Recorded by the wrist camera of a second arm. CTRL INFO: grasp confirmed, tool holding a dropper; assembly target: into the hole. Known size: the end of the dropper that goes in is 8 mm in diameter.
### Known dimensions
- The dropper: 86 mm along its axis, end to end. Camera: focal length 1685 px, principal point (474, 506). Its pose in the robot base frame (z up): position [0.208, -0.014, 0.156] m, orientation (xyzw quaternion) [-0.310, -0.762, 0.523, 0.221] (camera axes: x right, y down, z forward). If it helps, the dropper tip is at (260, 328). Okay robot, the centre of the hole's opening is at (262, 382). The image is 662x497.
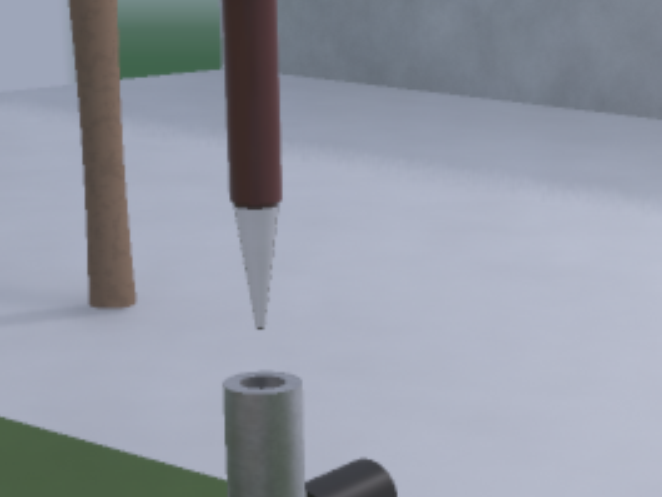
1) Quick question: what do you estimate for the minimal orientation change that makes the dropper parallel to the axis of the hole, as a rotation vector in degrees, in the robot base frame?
[-1, 0, 0]

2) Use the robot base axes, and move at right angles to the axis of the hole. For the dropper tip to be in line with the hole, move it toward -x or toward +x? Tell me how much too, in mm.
1 mm -x

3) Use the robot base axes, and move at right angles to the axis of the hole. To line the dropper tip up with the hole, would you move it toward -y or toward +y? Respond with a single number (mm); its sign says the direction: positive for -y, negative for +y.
1

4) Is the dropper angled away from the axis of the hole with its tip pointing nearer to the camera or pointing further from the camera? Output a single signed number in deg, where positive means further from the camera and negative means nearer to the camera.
-1

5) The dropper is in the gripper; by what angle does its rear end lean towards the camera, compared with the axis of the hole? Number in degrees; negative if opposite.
-1
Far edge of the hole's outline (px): (262, 375)
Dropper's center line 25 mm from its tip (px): (255, 189)
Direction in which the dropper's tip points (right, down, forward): [-0.01, 0.94, 0.34]
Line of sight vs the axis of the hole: 73°
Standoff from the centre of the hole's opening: 10 mm
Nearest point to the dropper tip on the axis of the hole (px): (261, 327)
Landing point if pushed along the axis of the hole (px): (262, 383)
